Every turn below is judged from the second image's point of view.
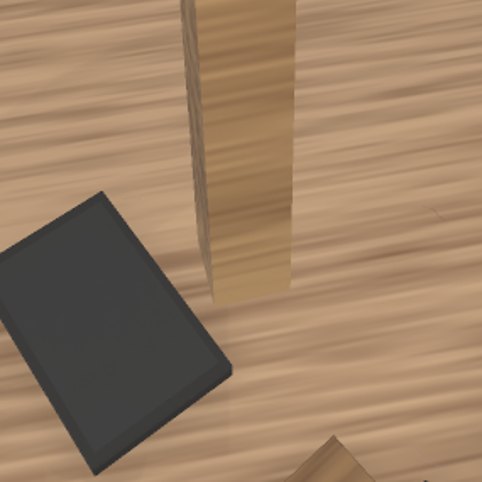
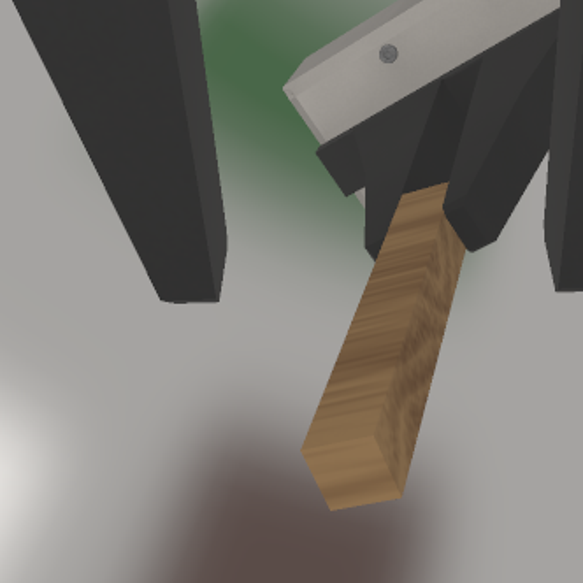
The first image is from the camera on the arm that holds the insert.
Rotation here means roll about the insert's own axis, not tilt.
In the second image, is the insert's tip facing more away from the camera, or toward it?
toward

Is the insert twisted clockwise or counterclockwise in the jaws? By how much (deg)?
clockwise, 12.5 degrees
